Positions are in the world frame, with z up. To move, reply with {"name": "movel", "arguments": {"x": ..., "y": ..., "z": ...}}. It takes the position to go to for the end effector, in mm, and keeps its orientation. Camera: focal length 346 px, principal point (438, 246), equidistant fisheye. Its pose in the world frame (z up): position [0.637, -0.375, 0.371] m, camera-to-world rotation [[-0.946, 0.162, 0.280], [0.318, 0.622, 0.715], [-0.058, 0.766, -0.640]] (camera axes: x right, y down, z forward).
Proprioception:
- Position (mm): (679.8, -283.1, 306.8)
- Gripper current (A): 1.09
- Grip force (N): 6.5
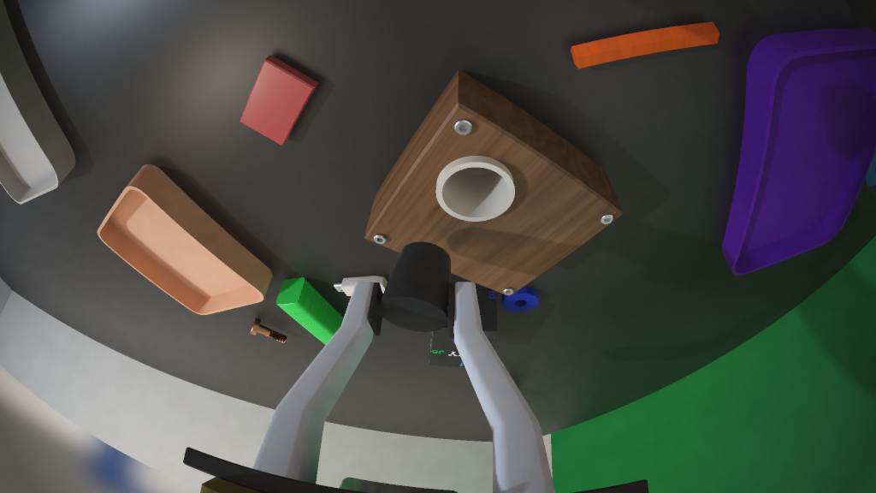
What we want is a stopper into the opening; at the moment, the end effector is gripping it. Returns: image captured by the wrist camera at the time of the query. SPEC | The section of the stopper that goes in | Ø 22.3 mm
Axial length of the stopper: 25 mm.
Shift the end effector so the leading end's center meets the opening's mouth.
{"name": "movel", "arguments": {"x": 655.8, "y": -301.5, "z": 297.6}}
